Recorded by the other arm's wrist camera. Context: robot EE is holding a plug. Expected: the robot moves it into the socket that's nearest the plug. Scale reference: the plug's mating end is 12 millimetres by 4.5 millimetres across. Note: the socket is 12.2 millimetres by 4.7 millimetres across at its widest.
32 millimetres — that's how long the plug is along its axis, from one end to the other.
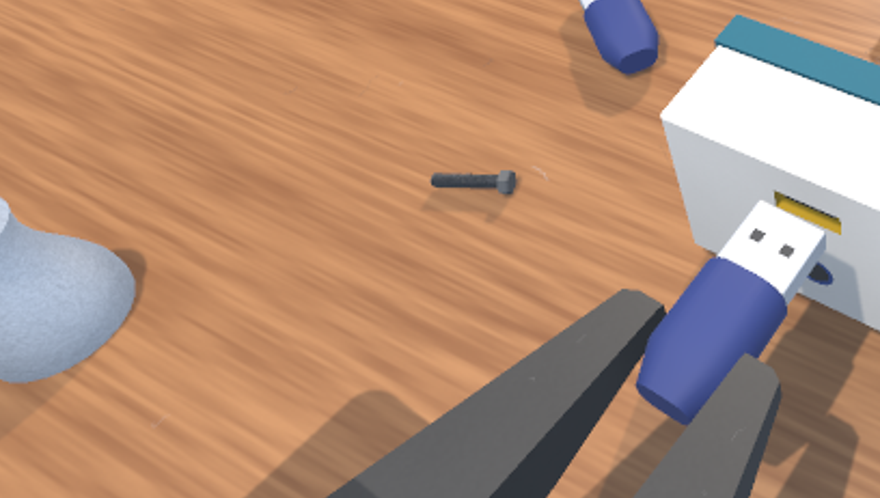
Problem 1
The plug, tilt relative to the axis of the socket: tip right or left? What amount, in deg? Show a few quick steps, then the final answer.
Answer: Tip at (793, 222)
30 mm back along its center line: (672, 391)
If it were straight, that would be at (680, 396)
The difference has a component of 9.8 px left
At about 7.52 px/mm, that's 9.8 / 7.52 = 1.3 mm
Its back end leans asin(1.3 / 30) = 2° that way, so its tip points right
=> 2 deg right

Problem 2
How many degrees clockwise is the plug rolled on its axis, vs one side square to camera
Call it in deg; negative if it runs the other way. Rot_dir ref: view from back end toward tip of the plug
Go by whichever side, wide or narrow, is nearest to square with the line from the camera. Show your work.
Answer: Across its tip, its midline runs from (761, 206) to (827, 239)
Square to the camera, that would run from (762, 199) to (825, 246)
So it's rolled about 22° counterclockwise
=> -22

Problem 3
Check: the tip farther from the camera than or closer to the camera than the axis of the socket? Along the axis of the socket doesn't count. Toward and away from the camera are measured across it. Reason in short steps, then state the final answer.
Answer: Tip at (793, 222), socket at (807, 212)
Gap along the axis ≈ 5.1 mm
Pushed straight in, it lands at (809, 197)
Its miss has a component of 13.5 px closer to the camera
Scale that way ≈ 2.97 px/mm
Offset = 13.5 / 2.97 = 4.5 mm
=> closer

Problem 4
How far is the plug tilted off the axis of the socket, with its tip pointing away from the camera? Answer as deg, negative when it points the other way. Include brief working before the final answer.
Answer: Tip at (793, 222)
30 mm back along its center line: (672, 391)
If it were straight, that would be at (680, 396)
The difference has a component of 1.0 px farther from the camera
At about 2.1 px/mm, that's 1.0 / 2.1 = 0.5 mm
Its back end leans asin(0.5 / 30) = 1° that way, so its tip points closer to the camera
=> -1

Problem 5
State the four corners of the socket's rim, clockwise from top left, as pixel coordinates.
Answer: (773, 189), (840, 218), (841, 235), (775, 206)
